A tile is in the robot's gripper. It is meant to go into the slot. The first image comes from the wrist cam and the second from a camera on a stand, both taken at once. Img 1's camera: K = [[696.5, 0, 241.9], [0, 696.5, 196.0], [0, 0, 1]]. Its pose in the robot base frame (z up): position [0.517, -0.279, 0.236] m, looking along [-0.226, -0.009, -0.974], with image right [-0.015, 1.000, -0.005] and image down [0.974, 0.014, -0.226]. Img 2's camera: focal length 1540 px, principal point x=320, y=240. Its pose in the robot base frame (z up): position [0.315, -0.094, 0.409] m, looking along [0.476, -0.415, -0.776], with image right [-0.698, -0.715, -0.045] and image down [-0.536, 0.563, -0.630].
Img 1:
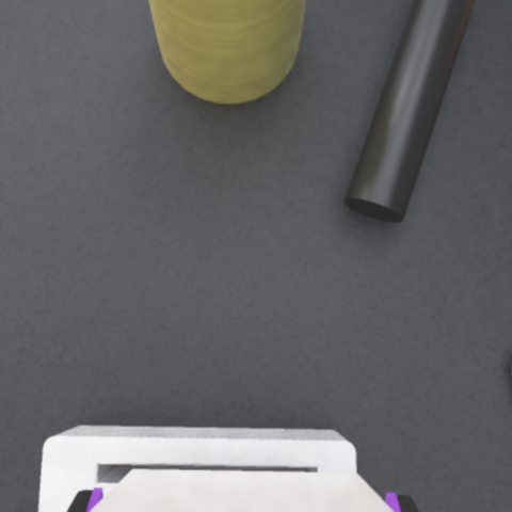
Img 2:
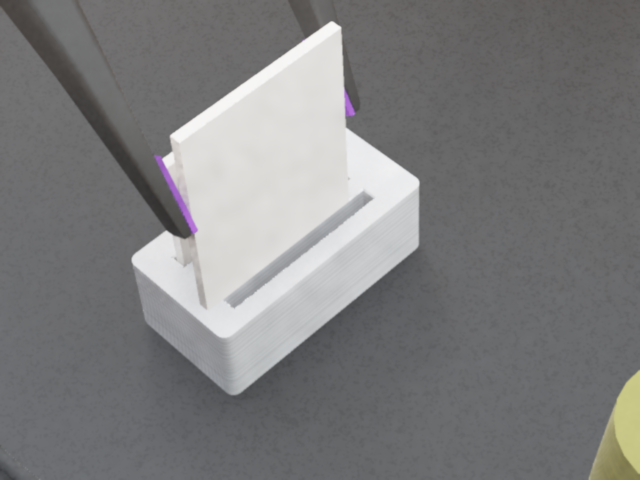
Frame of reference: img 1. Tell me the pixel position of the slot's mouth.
x=207, y=475
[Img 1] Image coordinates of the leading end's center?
x=244, y=478
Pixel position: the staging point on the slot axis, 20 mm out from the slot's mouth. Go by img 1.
x=202, y=488
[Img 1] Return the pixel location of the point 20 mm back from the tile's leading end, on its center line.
x=244, y=492
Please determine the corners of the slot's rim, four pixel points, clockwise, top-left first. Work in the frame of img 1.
x=97, y=463, x=318, y=467, x=318, y=487, x=96, y=483
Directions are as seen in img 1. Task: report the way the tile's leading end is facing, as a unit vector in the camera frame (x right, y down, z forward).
[0.01, 0.23, 0.97]
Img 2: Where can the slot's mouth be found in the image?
x=300, y=246
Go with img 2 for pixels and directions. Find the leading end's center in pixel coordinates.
x=276, y=252
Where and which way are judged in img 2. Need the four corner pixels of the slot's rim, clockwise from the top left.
x=222, y=298, x=363, y=189, x=374, y=197, x=234, y=307
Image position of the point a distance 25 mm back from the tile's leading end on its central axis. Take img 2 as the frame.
x=270, y=199
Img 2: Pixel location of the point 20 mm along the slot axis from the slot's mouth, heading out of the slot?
x=296, y=205
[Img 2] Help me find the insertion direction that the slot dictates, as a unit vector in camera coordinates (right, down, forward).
[0.05, 0.63, 0.78]
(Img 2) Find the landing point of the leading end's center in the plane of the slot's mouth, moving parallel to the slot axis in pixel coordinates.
x=277, y=266
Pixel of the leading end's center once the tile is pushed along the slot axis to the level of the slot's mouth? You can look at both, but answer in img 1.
x=244, y=474
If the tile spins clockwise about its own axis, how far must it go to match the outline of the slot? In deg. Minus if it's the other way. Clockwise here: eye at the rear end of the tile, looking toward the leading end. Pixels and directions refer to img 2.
0
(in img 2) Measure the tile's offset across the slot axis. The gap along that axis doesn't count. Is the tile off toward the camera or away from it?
toward
